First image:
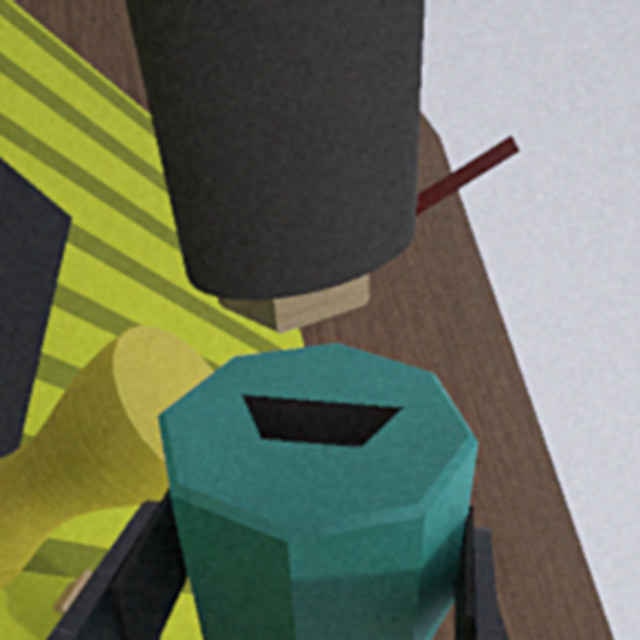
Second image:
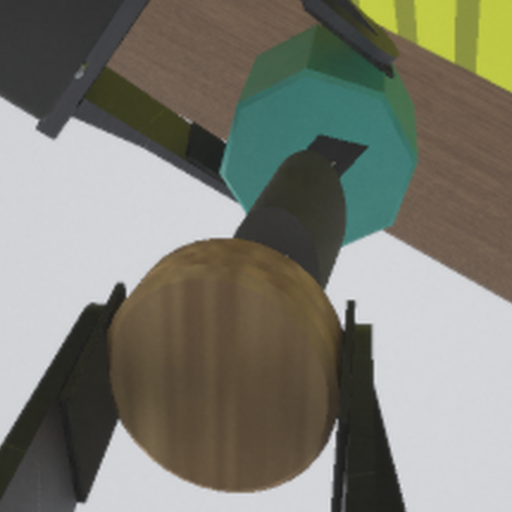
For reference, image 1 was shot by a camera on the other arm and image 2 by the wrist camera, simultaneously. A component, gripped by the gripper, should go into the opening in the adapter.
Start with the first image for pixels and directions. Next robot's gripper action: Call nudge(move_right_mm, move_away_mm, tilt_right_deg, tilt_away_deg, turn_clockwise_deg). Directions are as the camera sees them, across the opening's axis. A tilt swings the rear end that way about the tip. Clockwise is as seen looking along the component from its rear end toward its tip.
nudge(0.5, 0.2, 2, 8, 36)
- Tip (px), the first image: [309, 301]
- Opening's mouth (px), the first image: [317, 421]
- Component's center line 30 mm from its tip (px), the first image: [291, 81]
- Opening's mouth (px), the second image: [317, 169]
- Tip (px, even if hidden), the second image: [312, 205]
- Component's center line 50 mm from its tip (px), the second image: [264, 300]
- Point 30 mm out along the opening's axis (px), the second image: [309, 223]
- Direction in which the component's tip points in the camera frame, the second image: [0.15, -0.47, 0.87]
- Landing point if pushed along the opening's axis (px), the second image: [318, 167]
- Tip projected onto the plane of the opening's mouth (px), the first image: [314, 422]
